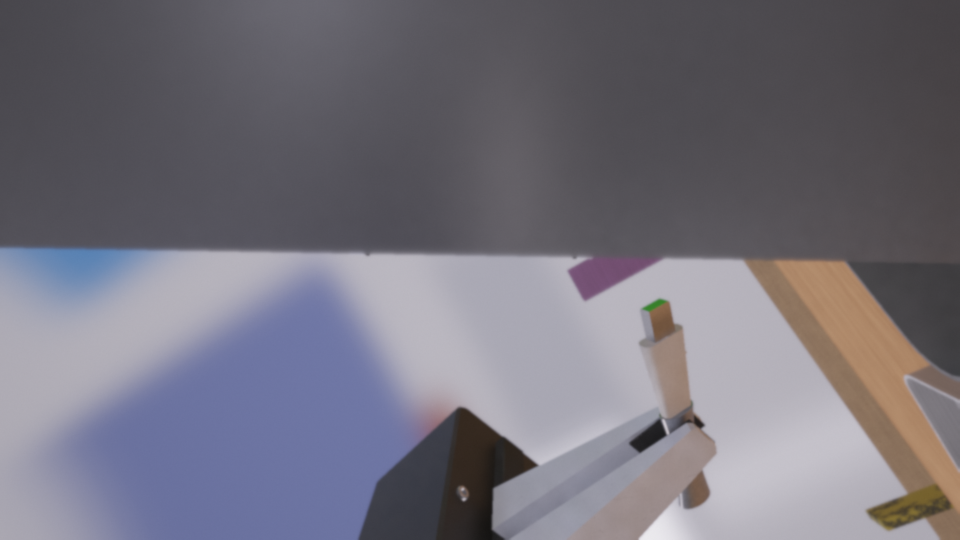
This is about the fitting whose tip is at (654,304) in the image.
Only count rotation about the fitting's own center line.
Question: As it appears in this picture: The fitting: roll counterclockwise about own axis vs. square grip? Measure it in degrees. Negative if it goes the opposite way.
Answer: 29.6
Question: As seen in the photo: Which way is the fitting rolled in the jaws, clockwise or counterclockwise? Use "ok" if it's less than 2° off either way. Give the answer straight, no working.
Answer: Counterclockwise
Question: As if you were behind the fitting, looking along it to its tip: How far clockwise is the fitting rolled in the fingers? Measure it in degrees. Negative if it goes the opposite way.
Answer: 29.6
